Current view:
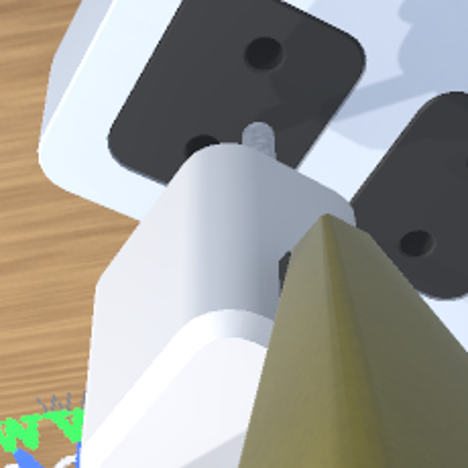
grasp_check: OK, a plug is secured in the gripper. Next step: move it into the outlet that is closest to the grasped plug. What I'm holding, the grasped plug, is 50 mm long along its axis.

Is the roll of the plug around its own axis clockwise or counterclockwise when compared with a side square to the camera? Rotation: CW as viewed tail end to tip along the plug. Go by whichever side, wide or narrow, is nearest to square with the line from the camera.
clockwise
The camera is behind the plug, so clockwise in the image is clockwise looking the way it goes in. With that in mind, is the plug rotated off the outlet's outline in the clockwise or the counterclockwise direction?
It's rotated off in the clockwise direction.
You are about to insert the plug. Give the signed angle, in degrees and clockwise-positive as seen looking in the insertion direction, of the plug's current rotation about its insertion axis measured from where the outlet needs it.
+4°
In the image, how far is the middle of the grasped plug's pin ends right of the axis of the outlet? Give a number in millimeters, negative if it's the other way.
-2
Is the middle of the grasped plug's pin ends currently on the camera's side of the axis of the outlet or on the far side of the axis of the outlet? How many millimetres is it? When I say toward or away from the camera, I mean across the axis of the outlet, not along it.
1 mm to the far side
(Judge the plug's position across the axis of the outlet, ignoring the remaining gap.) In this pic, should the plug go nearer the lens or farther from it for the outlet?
Nearer
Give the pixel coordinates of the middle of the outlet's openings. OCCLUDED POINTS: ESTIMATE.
[233, 104]
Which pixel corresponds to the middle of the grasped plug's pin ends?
[221, 181]
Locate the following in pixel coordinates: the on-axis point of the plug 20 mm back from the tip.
[222, 273]
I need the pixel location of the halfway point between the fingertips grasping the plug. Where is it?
[220, 364]
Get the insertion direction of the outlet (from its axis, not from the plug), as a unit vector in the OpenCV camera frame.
[0.00, -0.71, 0.70]
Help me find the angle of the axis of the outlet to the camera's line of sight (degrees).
33
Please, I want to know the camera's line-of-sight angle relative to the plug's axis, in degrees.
36
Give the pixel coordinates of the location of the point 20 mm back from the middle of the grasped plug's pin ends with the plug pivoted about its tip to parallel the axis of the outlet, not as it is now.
[222, 273]
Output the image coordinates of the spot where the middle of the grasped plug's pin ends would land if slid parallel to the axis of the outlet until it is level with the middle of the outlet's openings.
[220, 111]
